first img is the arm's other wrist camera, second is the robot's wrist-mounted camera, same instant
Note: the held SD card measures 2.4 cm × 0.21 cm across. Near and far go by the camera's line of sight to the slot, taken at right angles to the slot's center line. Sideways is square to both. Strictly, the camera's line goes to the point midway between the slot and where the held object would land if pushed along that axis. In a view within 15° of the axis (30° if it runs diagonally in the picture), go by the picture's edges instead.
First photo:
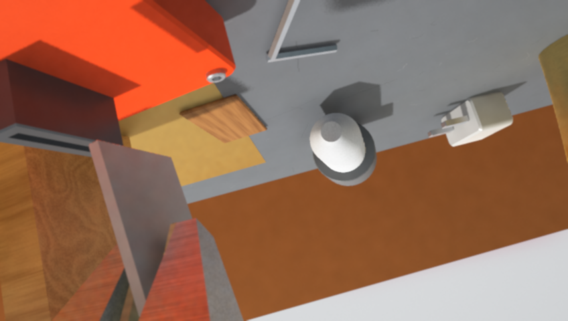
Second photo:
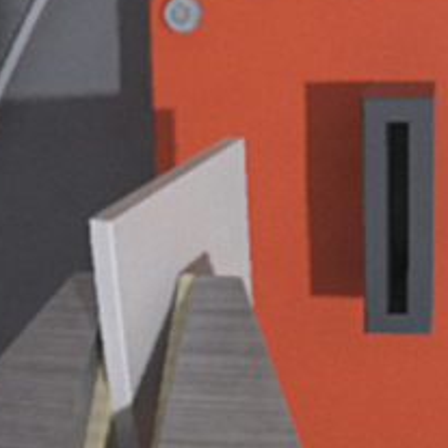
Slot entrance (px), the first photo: (62, 144)
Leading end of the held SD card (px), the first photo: (134, 151)
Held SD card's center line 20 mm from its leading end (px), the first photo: (163, 241)
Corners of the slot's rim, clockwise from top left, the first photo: (7, 137), (18, 133), (106, 149), (97, 153)
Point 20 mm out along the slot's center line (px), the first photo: (78, 232)
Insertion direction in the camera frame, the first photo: [-0.26, -0.94, 0.20]
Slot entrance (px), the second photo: (397, 221)
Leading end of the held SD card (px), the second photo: (240, 238)
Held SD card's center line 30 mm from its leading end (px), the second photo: (124, 345)
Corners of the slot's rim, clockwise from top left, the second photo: (385, 121), (408, 121), (408, 314), (386, 314)
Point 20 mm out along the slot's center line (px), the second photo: (385, 279)
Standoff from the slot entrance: 7.5 mm
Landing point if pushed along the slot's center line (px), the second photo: (254, 219)
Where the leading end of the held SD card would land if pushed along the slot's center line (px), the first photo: (127, 117)
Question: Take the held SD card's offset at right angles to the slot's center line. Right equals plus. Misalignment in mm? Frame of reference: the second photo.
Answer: -15.9 mm
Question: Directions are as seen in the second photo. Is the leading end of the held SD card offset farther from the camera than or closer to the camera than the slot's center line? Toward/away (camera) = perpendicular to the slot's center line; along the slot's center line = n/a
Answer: Farther
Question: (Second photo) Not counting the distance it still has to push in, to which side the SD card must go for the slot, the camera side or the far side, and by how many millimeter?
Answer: To the camera side, 7.7 mm.
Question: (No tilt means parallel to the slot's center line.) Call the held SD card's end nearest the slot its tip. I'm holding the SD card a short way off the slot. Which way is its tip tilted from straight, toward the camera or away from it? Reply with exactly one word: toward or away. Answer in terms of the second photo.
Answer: toward
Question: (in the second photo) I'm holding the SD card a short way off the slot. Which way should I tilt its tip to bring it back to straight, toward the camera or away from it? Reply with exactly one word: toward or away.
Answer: away
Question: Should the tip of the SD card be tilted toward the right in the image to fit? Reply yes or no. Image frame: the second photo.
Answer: no
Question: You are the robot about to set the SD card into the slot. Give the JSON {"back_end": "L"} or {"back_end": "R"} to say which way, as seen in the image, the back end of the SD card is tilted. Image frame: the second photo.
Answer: {"back_end": "L"}
